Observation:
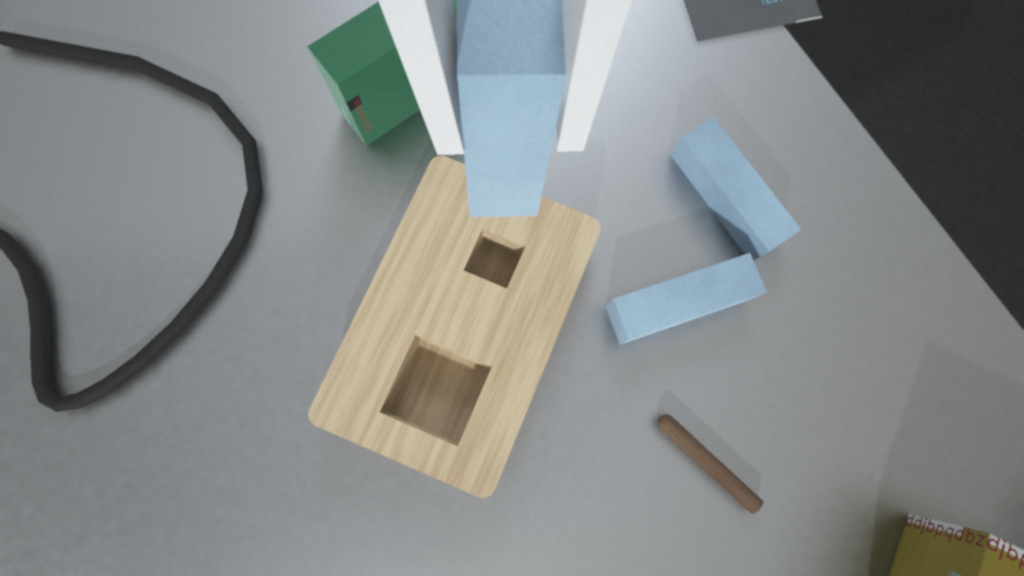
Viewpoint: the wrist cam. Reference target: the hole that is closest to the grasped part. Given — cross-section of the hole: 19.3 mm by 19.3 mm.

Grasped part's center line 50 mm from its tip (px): (508, 75)
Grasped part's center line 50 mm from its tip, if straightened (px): (506, 85)
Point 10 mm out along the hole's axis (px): (494, 251)
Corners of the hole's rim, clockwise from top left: (482, 228), (525, 246), (507, 288), (463, 270)
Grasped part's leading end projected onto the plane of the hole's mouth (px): (499, 259)

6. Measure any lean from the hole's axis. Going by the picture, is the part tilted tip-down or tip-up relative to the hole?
tip-down

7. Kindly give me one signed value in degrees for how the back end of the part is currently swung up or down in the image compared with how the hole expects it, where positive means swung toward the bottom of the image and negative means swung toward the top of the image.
-3°
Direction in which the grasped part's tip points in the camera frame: [-0.05, 0.25, 0.97]
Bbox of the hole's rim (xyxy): [463, 228, 525, 288]

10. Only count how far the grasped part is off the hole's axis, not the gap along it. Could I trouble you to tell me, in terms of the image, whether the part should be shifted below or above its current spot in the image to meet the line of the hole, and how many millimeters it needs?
Above, 0.6 mm

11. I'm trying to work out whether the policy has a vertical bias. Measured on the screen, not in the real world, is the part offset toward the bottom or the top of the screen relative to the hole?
Bottom
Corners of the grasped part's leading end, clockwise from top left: (469, 155), (534, 154), (537, 215), (469, 216)

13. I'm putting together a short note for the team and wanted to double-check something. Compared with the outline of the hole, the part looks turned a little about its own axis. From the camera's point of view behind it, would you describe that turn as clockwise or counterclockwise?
Counterclockwise
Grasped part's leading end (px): (502, 185)
